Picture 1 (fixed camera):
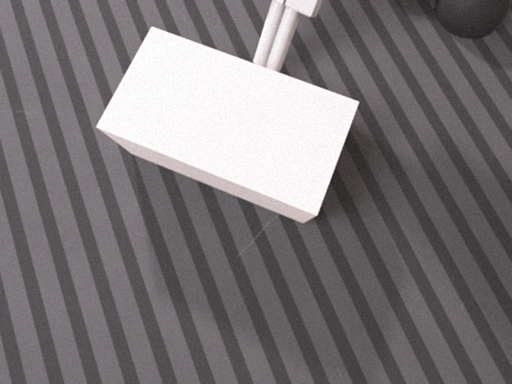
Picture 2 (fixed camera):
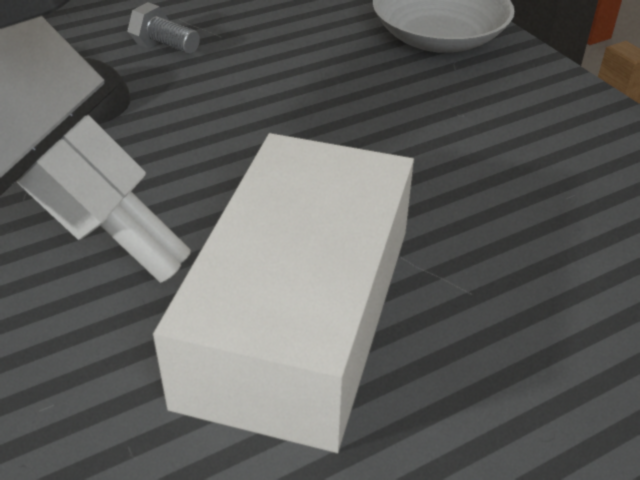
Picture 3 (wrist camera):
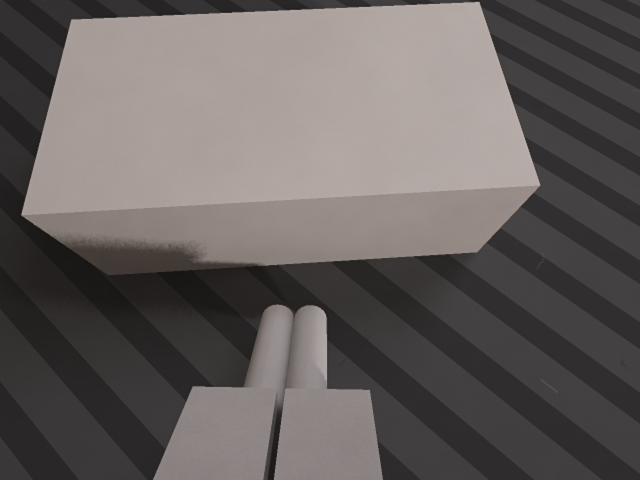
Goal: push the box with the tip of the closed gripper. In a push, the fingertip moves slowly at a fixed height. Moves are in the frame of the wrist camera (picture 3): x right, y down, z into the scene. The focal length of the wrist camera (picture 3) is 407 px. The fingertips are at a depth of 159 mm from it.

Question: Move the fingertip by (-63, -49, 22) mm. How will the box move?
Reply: It slides, and turns clockwise by about 20° (seen from above).

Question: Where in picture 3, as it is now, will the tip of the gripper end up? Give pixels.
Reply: (155, 201)

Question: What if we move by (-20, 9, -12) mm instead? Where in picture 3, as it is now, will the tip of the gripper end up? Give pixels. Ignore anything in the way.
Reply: (235, 354)

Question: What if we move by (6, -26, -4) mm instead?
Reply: (309, 257)

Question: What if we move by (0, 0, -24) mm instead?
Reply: (289, 337)
